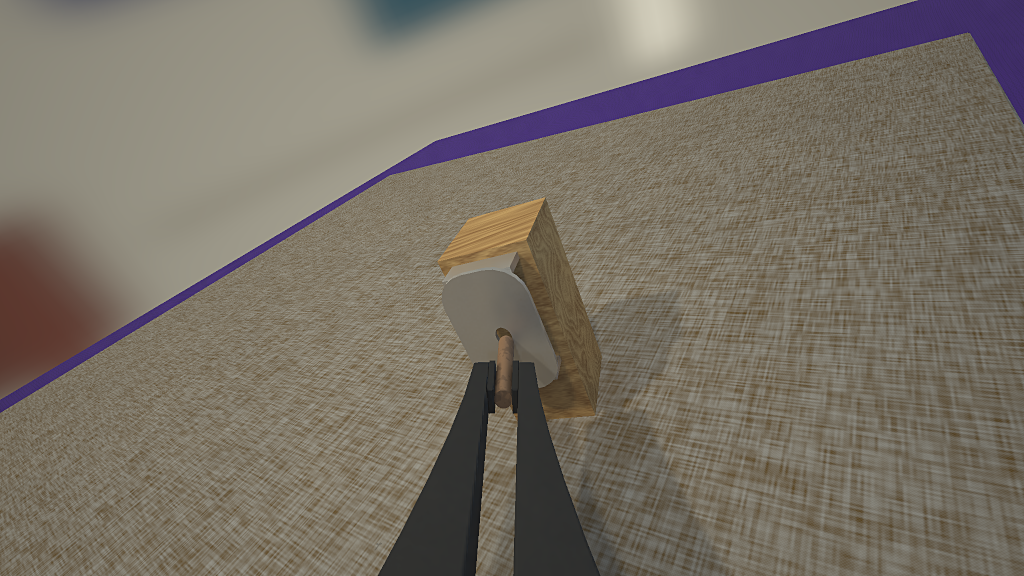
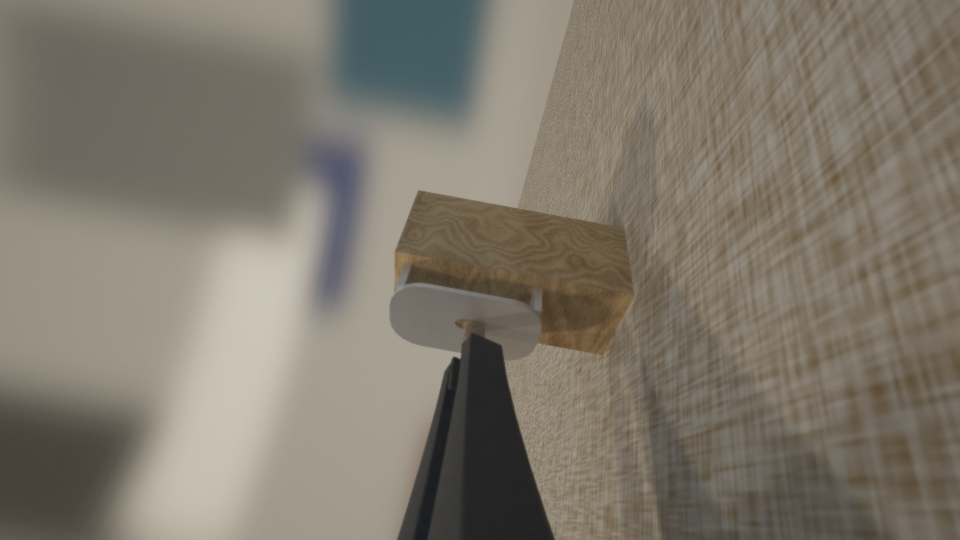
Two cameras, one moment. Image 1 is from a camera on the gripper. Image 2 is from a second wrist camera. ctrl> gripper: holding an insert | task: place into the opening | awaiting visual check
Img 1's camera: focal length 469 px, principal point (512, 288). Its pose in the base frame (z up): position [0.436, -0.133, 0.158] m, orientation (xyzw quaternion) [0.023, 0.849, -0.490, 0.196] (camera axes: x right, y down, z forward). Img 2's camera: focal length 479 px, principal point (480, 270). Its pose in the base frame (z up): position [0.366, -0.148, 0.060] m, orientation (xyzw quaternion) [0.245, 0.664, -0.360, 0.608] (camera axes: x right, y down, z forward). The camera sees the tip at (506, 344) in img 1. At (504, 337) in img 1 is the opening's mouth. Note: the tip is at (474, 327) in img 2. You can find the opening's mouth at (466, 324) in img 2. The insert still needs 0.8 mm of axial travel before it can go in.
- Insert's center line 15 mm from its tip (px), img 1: (504, 370)
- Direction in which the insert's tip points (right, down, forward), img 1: [0.03, -0.55, 0.84]
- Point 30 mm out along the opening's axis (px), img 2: (454, 391)
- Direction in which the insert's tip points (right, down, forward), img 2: [0.03, -0.55, 0.84]
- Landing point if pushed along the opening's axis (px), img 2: (474, 325)
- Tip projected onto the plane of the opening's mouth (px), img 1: (506, 343)

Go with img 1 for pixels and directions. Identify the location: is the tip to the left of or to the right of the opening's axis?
Right

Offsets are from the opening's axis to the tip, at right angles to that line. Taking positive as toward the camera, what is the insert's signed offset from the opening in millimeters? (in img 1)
-2.4 mm

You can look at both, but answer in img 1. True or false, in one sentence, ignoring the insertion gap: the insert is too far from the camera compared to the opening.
True, it is too far from the camera.

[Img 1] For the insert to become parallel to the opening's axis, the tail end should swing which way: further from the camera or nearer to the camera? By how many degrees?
3.6° further

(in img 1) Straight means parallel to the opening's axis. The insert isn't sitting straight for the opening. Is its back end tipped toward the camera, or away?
Toward

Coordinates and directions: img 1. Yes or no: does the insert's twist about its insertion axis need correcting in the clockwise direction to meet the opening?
No

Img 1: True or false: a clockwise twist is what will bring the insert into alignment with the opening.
False

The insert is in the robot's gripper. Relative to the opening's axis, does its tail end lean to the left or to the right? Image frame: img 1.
Right

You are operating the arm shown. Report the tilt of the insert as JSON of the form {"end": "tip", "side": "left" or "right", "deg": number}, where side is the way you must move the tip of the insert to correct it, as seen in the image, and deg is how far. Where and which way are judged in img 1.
{"end": "tip", "side": "right", "deg": 11.1}
